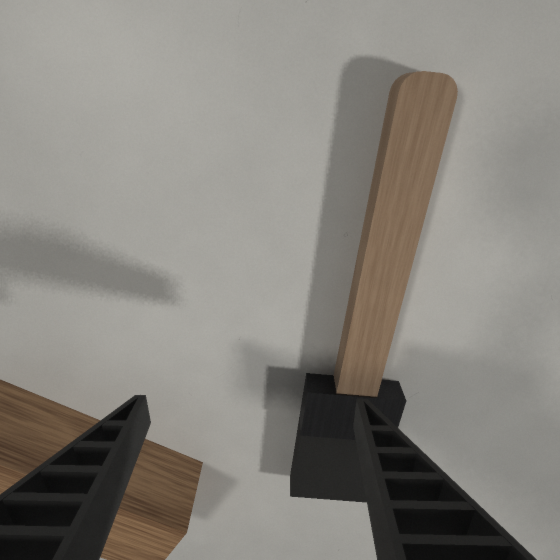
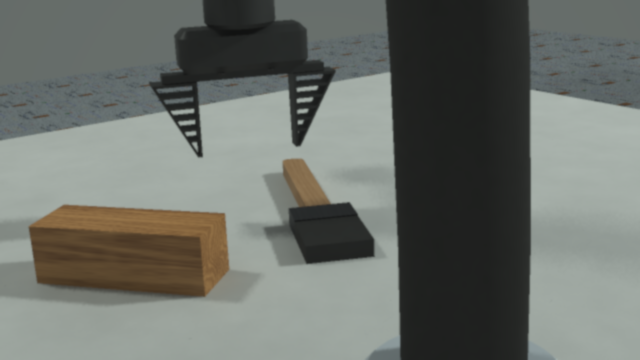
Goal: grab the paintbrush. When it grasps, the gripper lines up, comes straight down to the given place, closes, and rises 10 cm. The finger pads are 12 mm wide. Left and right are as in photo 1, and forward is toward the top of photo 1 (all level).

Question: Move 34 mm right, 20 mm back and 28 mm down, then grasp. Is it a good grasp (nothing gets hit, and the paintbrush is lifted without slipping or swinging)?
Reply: No.

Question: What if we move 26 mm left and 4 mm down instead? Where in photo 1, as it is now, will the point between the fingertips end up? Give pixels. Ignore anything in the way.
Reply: [173, 400]

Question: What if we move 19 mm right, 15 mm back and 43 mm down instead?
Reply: [305, 364]
